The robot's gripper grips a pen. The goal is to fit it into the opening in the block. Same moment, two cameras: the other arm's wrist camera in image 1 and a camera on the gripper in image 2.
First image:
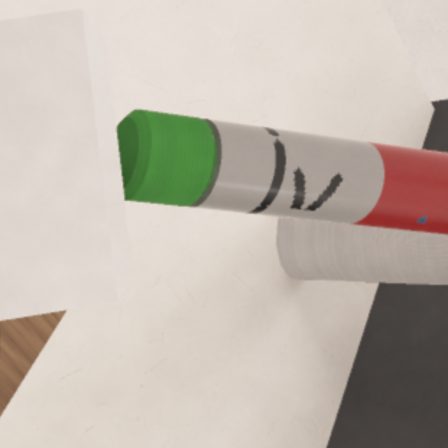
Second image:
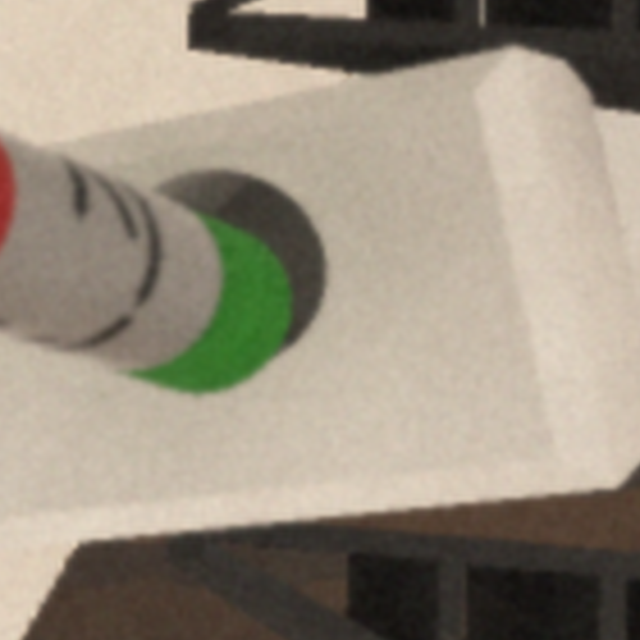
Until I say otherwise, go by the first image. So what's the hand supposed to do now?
Tilt the pen's tail end 14° toward the top of the picture and 12° to the near side, pivoting on its leading end. Shift the pen 2.4 mm toward the bottom of the picture. Then push it straight in.
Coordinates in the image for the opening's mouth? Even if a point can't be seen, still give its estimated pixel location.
x=91, y=180
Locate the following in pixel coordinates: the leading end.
x=122, y=154
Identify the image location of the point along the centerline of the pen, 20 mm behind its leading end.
x=275, y=173
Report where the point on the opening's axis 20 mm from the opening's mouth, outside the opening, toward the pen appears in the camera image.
x=262, y=153
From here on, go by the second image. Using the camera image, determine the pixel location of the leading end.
x=210, y=312
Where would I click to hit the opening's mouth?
x=213, y=270
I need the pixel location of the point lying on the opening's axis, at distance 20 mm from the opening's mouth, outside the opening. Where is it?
x=122, y=284
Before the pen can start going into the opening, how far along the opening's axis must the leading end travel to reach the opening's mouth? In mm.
3.9 mm
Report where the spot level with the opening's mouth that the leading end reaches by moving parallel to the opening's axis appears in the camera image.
x=225, y=309
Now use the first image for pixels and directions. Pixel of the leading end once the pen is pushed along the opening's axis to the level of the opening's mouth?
x=88, y=159
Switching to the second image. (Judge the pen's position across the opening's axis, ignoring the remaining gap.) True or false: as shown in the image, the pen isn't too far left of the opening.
True
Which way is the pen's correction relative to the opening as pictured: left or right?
Left
